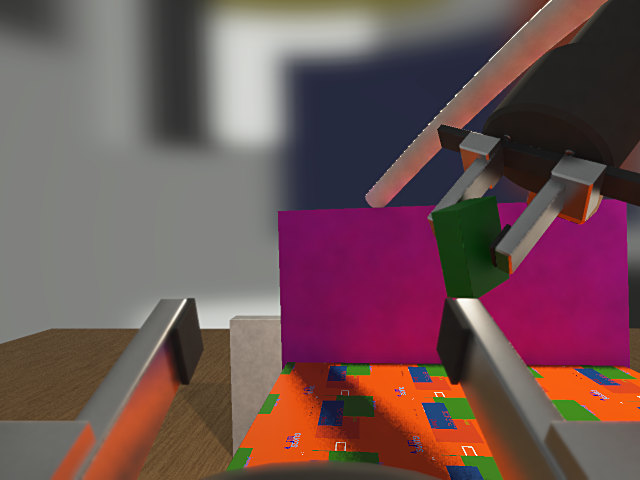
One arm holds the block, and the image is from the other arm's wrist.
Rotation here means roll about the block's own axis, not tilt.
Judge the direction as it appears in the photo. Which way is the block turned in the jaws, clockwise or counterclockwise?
counterclockwise
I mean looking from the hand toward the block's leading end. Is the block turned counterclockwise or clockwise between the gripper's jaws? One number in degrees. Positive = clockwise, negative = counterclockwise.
27
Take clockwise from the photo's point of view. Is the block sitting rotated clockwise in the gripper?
no
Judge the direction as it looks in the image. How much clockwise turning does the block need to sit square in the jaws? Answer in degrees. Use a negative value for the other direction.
27
